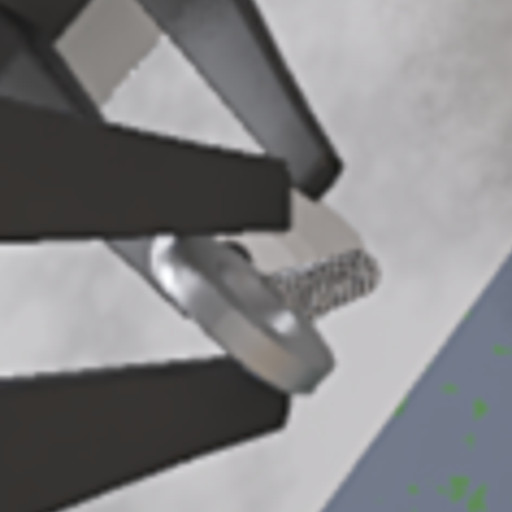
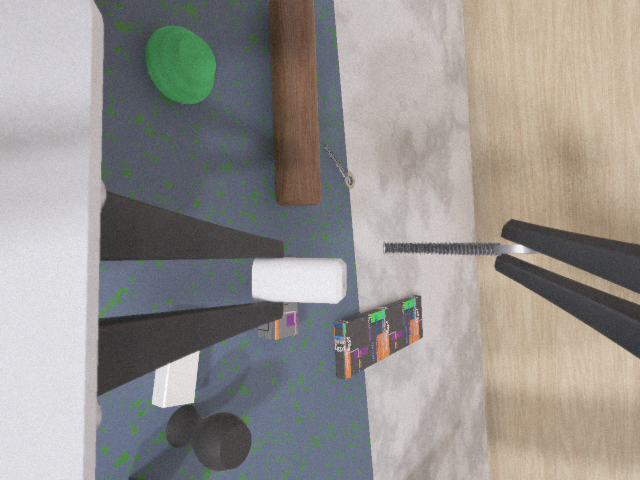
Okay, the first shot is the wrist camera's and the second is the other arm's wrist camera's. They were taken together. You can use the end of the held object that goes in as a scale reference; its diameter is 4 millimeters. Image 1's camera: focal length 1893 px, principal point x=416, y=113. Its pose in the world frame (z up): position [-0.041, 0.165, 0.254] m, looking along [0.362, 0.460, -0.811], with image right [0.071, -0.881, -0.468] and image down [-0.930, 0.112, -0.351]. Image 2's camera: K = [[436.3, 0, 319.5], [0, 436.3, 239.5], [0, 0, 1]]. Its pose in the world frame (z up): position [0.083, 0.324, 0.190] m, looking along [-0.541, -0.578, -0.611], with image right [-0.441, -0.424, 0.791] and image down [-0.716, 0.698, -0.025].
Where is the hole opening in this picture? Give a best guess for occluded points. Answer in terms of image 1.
x=229, y=264
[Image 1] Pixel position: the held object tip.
x=358, y=273
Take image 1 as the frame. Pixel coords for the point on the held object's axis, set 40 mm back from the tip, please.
x=235, y=316
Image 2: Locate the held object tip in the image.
x=383, y=247
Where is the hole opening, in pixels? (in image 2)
x=344, y=280
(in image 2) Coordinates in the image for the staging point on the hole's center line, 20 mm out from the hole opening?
x=418, y=282
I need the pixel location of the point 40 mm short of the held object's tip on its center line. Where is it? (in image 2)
x=526, y=249
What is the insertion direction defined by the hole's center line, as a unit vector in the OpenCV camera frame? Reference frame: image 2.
[-0.99, -0.01, 0.17]
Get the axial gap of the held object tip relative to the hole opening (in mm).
10.4 mm
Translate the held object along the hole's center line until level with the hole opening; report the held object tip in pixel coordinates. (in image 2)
x=348, y=247
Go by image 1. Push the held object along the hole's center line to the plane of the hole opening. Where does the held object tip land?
x=380, y=266
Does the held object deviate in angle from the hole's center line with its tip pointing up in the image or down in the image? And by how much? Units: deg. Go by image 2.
0.0 deg
